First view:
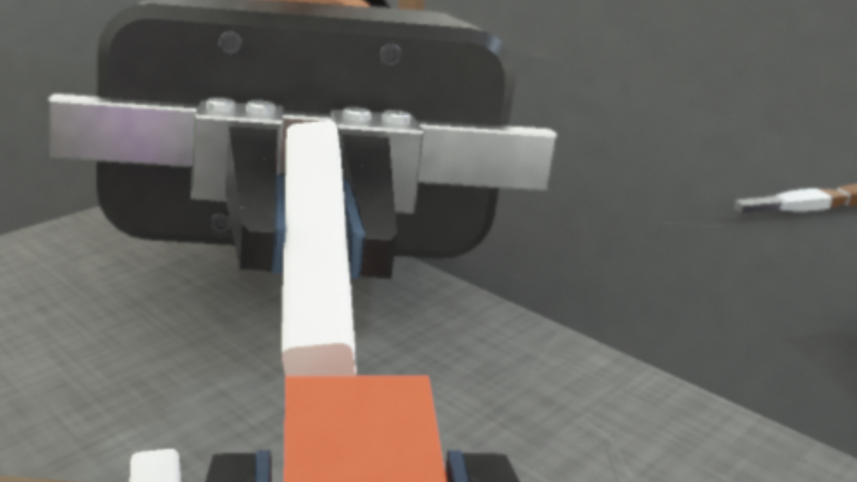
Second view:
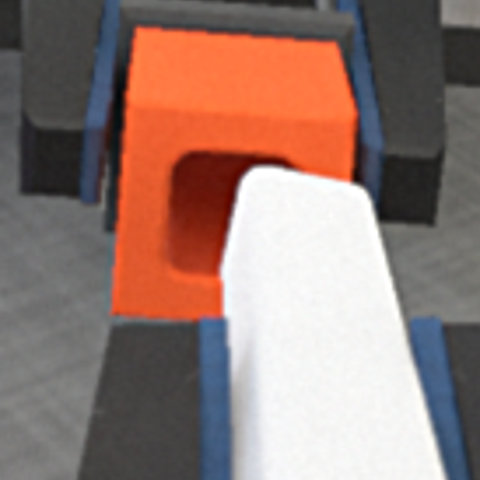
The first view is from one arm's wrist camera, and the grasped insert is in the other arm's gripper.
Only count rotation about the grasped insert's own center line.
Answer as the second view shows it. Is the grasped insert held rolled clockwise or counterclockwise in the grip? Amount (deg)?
clockwise, 12°
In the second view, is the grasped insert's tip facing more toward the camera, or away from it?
away
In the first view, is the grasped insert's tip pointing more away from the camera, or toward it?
toward
